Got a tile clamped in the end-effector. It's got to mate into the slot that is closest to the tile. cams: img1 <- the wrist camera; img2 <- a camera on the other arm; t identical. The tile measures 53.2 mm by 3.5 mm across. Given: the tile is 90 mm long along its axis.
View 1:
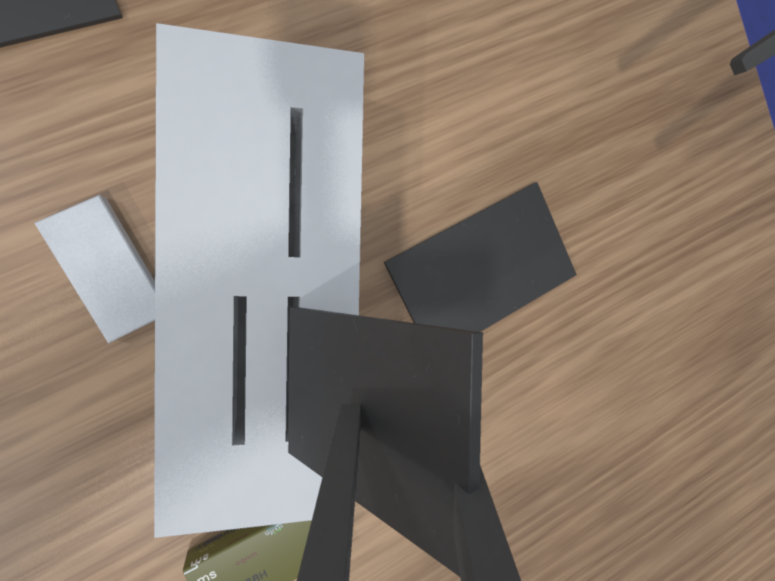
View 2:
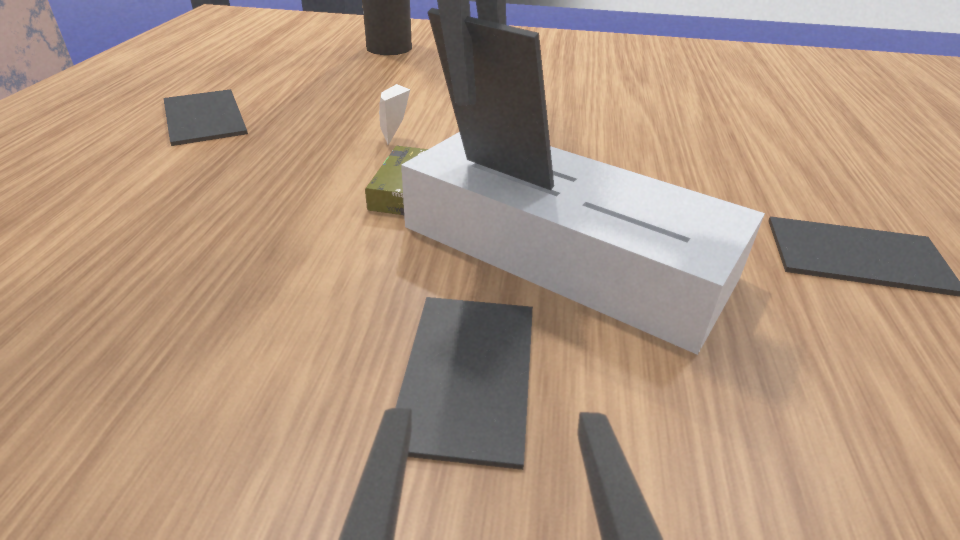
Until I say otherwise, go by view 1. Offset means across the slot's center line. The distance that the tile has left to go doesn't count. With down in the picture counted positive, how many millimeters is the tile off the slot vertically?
3.3 mm
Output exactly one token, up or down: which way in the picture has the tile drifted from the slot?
down
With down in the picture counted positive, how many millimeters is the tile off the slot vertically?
3.3 mm
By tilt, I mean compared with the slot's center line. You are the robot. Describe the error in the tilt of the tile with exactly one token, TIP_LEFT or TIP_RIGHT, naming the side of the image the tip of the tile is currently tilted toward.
TIP_LEFT
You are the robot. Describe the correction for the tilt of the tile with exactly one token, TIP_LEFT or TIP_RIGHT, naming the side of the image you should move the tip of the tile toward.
TIP_RIGHT
